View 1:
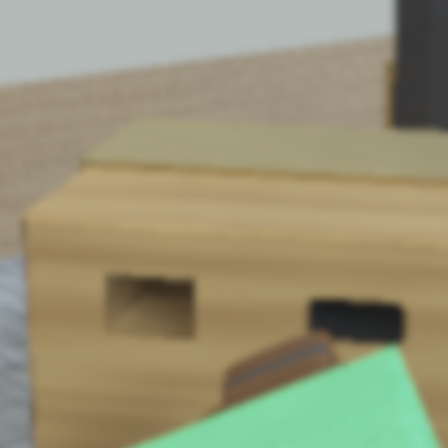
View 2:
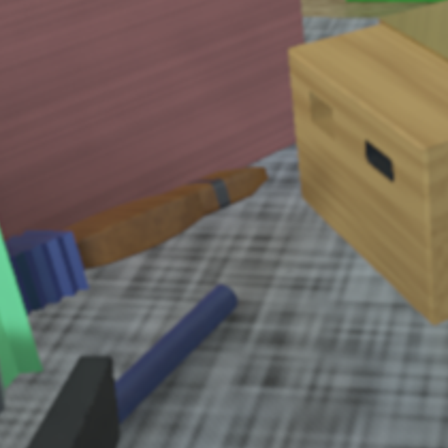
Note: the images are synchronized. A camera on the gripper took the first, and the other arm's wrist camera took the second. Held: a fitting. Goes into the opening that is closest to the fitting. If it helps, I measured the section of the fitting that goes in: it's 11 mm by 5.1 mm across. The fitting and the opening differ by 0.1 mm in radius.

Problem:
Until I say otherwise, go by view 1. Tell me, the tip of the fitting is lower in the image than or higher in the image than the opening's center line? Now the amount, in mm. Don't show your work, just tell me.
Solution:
Higher, 3.7 mm
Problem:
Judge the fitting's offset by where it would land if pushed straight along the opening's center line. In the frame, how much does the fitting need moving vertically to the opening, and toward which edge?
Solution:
3.7 mm, toward the bottom edge
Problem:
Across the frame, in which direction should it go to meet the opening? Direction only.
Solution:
right
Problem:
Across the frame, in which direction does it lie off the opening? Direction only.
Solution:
left
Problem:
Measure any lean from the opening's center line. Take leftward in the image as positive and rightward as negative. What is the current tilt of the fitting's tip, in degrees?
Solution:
13°
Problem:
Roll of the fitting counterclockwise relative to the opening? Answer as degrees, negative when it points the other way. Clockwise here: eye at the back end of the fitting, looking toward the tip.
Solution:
23
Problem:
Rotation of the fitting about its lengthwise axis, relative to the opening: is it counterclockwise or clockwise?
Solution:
Counterclockwise
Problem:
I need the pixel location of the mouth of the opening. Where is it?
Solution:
[356, 321]
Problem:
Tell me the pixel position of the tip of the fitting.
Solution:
[282, 355]
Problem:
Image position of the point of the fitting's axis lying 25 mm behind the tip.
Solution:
[282, 438]
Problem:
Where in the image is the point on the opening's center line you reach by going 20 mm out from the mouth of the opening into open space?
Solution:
[319, 381]
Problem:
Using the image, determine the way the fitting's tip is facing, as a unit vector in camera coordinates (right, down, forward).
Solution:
[-0.02, -0.26, 0.96]
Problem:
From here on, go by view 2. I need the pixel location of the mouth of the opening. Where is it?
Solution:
[379, 160]
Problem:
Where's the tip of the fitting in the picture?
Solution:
[259, 173]
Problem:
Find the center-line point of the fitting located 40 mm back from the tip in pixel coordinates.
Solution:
[51, 260]
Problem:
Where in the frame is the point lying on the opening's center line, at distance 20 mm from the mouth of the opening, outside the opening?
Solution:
[284, 192]
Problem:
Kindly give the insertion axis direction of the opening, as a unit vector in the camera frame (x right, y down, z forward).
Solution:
[0.85, -0.23, 0.47]
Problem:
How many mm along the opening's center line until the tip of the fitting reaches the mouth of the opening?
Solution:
23.2 mm
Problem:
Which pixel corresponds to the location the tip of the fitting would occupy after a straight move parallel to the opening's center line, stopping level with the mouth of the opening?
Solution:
[369, 137]
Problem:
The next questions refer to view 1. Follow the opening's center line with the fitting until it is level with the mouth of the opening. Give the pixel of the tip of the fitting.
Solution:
[329, 288]
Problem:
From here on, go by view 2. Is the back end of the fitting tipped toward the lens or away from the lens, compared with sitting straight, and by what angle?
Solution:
Toward the lens, 12°
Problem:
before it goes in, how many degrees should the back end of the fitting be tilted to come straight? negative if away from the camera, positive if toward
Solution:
-12°
